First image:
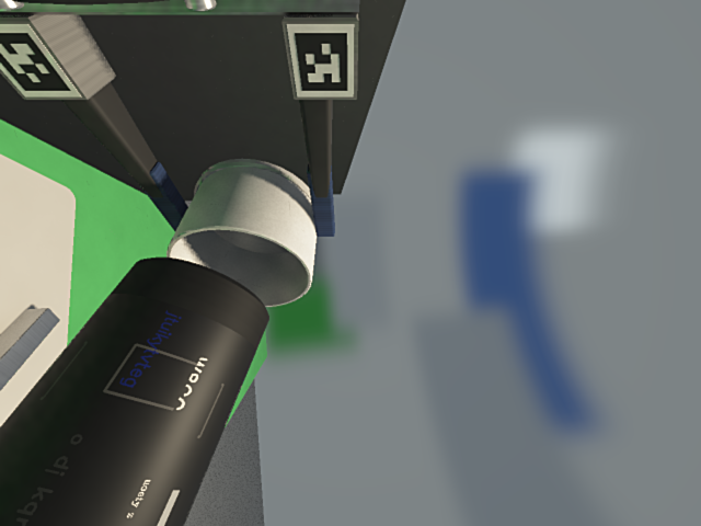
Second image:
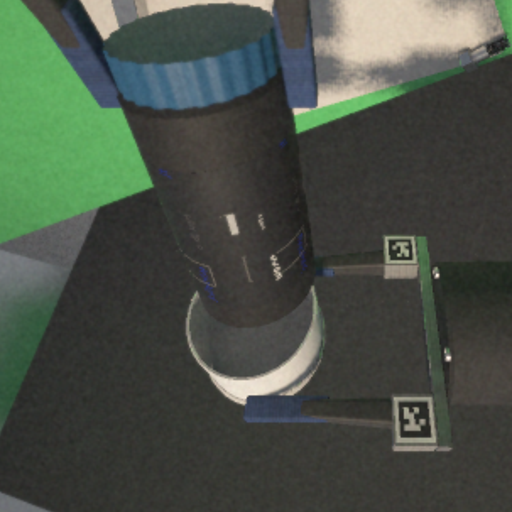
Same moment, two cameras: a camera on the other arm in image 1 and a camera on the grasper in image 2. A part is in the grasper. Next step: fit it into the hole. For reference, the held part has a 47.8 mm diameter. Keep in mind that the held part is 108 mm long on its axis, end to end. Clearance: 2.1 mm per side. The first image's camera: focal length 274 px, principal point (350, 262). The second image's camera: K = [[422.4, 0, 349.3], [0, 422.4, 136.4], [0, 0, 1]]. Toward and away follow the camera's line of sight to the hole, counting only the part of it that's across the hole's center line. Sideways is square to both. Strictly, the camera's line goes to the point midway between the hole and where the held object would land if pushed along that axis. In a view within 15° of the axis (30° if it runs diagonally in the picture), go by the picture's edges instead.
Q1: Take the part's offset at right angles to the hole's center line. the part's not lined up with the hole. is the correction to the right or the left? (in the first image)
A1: to the right
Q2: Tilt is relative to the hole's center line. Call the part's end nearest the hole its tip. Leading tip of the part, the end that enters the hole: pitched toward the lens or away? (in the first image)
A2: Toward the lens
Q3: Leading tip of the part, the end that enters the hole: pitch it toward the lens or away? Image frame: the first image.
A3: Away
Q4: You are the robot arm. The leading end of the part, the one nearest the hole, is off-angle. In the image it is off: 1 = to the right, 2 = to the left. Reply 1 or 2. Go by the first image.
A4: 1
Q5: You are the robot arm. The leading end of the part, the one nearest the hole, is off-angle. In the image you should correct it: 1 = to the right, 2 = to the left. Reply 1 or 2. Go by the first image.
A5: 2
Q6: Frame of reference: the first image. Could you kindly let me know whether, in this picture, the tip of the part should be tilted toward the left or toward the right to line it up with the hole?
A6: The tip should be tilted toward the left.
